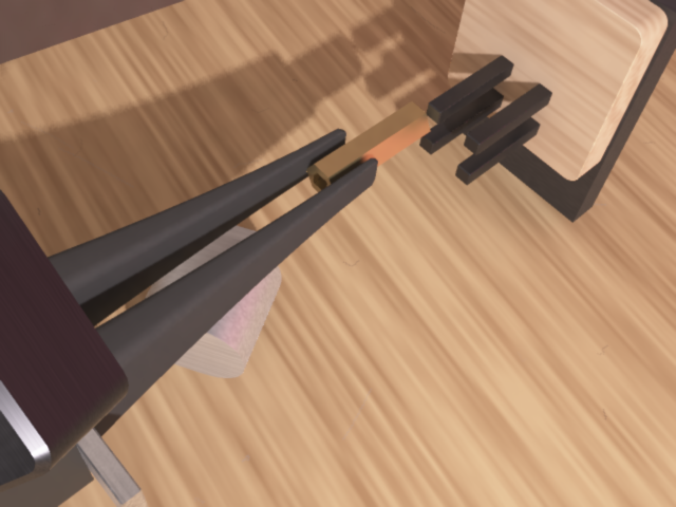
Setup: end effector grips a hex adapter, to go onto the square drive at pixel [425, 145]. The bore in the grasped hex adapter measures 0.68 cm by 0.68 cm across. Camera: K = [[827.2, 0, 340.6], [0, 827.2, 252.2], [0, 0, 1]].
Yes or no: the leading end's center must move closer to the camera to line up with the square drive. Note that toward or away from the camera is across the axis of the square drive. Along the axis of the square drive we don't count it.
No
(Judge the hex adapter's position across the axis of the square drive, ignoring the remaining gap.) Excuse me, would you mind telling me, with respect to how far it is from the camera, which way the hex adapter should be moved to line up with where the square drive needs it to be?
Farther from the camera
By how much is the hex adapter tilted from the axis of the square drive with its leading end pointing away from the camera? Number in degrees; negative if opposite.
0.0
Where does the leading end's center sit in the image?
(416, 118)
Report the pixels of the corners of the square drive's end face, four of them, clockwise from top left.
(421, 135), (432, 144), (429, 154), (419, 145)
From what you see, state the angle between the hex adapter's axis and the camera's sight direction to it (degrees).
56.1 degrees
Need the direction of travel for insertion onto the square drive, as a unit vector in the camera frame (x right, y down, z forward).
[0.74, -0.53, 0.41]
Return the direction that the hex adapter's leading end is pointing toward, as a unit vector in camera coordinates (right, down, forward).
[0.74, -0.53, 0.41]
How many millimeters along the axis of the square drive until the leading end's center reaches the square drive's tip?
0.7 mm
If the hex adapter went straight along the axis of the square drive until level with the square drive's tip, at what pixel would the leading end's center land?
(418, 117)
